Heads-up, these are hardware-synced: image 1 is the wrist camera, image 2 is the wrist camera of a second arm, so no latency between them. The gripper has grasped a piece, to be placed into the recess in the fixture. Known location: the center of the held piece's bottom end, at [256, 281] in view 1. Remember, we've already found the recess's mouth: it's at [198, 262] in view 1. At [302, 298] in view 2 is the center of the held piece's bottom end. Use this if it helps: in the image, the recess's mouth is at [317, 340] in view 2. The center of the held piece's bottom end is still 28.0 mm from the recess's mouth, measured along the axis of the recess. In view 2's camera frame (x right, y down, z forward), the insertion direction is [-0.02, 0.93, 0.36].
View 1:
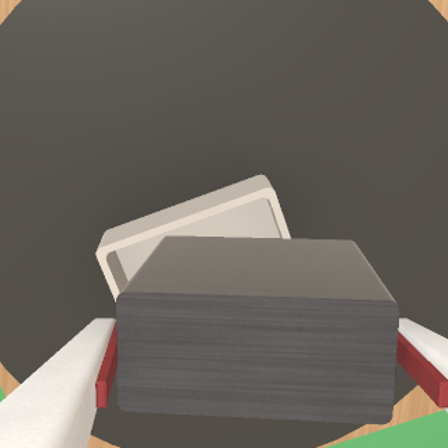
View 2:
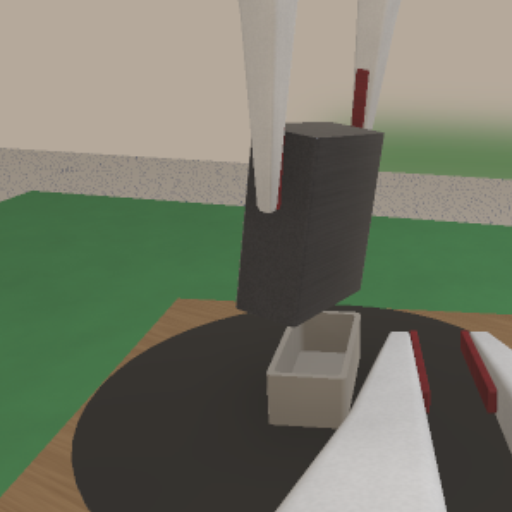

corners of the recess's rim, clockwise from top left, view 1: [103, 254], [268, 195], [293, 269], [133, 325]
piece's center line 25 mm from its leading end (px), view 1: [255, 302]
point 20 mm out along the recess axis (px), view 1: [200, 281]
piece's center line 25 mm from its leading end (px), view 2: [310, 239]
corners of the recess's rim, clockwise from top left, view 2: [299, 311], [355, 314], [340, 375], [273, 372]
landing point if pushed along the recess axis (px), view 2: [304, 358]
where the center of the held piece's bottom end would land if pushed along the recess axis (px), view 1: [248, 254]
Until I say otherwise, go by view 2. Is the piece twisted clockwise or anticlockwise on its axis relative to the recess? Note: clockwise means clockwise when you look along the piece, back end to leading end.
clockwise
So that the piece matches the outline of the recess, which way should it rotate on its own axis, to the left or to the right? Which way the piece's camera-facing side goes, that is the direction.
right
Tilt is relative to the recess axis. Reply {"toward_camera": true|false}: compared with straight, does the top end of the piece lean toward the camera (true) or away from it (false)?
{"toward_camera": false}
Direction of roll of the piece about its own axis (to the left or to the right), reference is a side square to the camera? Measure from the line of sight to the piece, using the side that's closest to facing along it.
left
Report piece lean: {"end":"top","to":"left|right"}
{"end":"top","to":"right"}
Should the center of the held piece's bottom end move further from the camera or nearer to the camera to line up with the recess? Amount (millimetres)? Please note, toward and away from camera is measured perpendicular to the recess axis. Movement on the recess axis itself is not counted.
further, 16 mm
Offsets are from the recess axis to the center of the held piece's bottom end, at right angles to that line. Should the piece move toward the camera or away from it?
away
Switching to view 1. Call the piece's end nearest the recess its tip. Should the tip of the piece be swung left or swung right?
It should be swung left.
